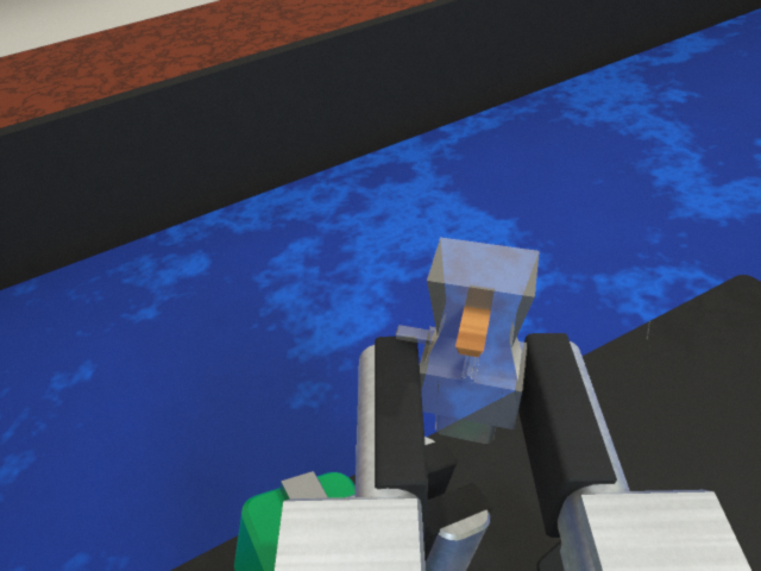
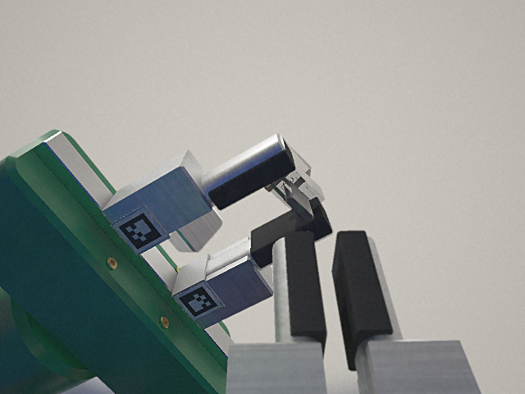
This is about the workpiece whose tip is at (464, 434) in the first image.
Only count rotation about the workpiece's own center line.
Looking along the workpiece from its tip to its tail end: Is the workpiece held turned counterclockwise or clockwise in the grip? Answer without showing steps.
Counterclockwise
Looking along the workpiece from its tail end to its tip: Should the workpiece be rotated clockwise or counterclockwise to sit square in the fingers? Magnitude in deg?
Counterclockwise, 15°
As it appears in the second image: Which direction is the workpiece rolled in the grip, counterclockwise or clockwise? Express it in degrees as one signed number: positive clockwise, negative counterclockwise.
-15
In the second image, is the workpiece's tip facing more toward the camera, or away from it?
Toward
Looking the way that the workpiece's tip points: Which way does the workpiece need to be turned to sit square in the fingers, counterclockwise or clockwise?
Counterclockwise
